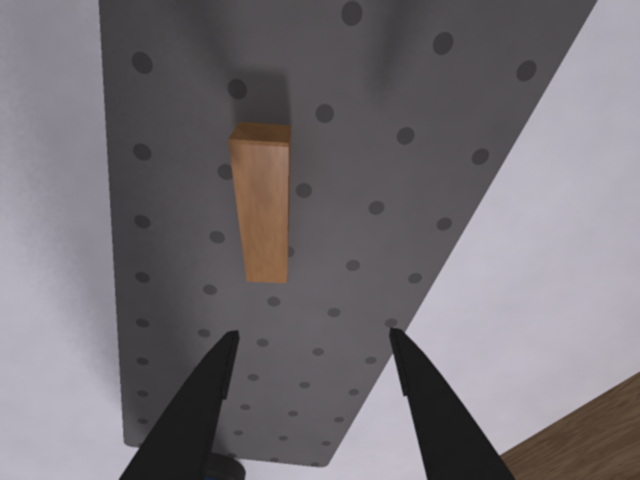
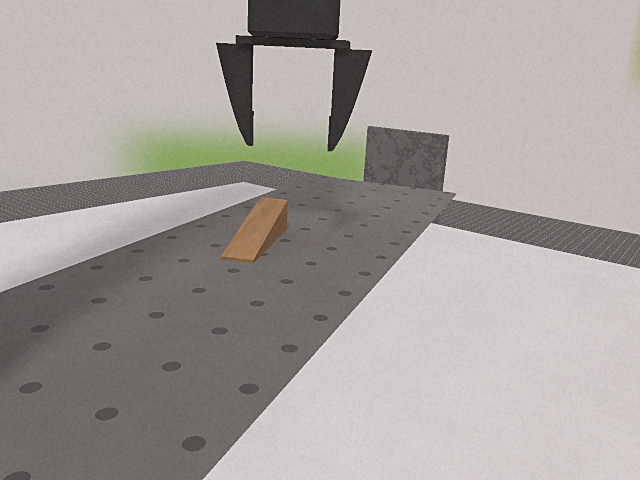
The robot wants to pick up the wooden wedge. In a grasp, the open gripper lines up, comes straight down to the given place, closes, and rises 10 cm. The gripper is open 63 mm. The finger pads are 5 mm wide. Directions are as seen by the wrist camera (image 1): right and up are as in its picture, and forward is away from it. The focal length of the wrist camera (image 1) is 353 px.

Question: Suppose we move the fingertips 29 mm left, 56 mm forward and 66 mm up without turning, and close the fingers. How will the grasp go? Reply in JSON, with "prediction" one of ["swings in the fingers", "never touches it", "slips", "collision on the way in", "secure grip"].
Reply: {"prediction": "secure grip"}
